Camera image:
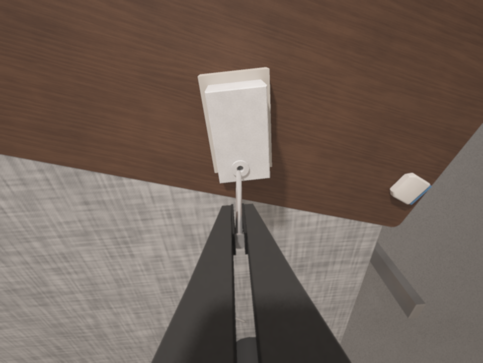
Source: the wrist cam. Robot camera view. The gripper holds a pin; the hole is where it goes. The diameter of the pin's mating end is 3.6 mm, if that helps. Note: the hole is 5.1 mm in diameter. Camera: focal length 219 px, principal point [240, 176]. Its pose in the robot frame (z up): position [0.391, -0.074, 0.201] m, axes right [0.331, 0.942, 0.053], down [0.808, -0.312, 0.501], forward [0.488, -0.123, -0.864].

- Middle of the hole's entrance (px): [240, 169]
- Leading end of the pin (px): [238, 170]
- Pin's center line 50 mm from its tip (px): [238, 205]
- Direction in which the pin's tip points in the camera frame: [-0.01, -0.42, 0.91]
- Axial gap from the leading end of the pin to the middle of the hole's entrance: 2.8 mm
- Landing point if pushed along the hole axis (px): [238, 168]
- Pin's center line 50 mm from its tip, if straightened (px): [242, 211]
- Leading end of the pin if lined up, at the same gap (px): [240, 170]
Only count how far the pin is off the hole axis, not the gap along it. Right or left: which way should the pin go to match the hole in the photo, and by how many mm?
Right, 1.2 mm
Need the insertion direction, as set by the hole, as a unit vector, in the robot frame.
[0.00, 0.00, -1.00]
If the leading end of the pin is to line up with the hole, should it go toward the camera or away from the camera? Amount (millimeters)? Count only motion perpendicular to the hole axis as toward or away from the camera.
Away, 0.7 mm
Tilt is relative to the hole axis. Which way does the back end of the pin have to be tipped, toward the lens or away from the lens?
Away from the lens
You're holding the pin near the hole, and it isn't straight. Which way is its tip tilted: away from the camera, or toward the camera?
away
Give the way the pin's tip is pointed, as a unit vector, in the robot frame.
[0.10, 0.01, -1.00]
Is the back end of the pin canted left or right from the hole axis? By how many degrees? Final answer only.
Left, 2 degrees
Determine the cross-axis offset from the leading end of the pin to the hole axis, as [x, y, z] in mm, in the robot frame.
[0.9, 1.0, 0.0]
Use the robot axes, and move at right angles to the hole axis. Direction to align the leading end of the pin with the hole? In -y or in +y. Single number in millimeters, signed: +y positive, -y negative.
1.0
